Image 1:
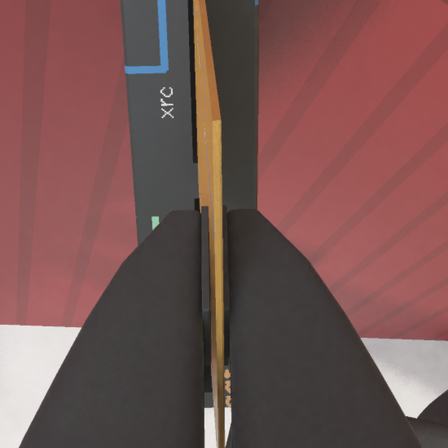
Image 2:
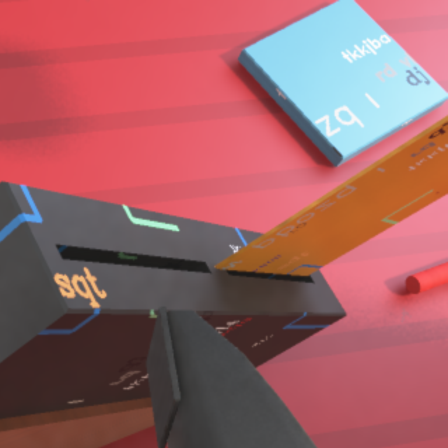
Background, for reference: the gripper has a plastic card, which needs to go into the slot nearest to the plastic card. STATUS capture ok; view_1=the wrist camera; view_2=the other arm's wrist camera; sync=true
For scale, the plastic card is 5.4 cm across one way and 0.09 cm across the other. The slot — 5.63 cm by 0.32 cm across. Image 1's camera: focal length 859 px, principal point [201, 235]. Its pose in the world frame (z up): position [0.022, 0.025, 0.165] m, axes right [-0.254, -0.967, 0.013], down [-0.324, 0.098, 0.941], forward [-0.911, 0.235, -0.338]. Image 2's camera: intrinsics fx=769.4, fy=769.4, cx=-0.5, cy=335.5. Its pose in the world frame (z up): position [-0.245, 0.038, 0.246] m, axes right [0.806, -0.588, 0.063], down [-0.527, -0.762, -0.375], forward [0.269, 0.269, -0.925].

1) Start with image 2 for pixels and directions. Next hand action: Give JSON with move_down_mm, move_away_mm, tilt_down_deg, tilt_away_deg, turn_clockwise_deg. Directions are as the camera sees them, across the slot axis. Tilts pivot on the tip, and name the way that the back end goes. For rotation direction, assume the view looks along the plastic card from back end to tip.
{"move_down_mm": 1.8, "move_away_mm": 6.5, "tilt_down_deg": -2, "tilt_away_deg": 2, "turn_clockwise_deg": 0}
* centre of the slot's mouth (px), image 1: [196, 36]
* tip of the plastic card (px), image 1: [197, 69]
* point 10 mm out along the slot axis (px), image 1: [196, 52]
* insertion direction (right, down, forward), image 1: [0.00, -0.51, 0.86]
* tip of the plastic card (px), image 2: [265, 271]
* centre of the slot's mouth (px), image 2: [273, 274]
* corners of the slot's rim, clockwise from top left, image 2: [222, 263], [309, 274], [315, 283], [228, 275]
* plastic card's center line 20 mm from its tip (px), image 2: [335, 228]
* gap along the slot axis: 0.7 mm
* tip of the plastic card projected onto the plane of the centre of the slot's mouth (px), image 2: [262, 273]
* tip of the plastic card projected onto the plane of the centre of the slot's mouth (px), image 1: [197, 68]
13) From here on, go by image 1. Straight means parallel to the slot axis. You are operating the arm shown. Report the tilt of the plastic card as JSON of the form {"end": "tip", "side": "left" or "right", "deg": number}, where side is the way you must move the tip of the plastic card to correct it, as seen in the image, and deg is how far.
{"end": "tip", "side": "right", "deg": 2}
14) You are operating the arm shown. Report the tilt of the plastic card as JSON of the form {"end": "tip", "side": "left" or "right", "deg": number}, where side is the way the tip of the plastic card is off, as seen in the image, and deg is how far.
{"end": "tip", "side": "left", "deg": 2}
